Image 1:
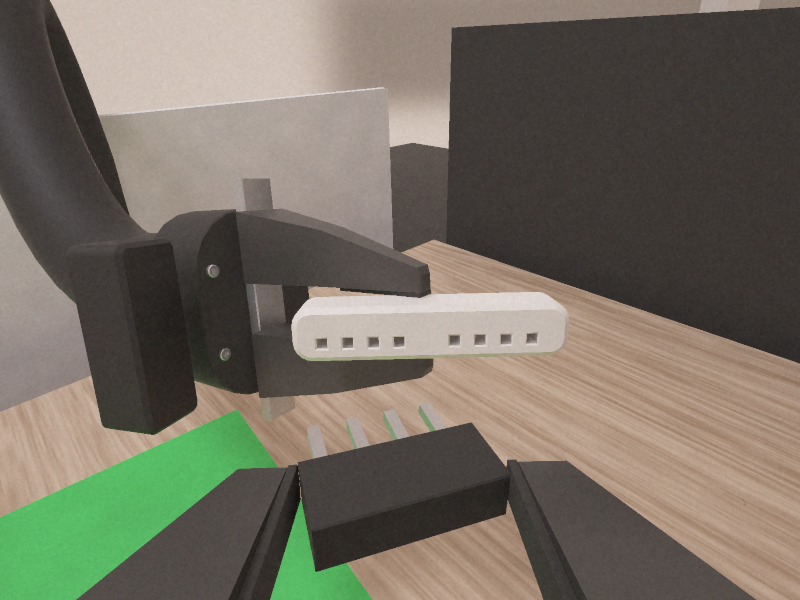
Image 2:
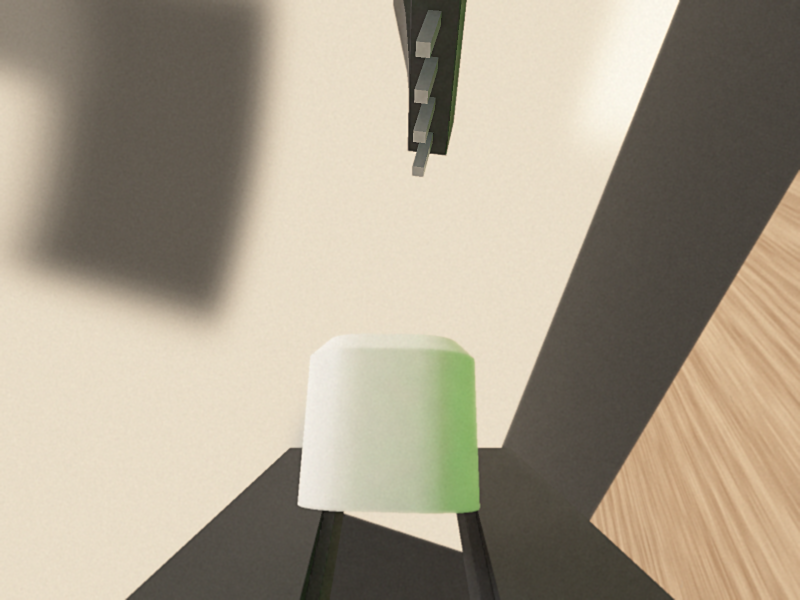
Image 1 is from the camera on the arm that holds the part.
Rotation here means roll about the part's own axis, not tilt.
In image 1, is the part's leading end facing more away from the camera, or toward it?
Away
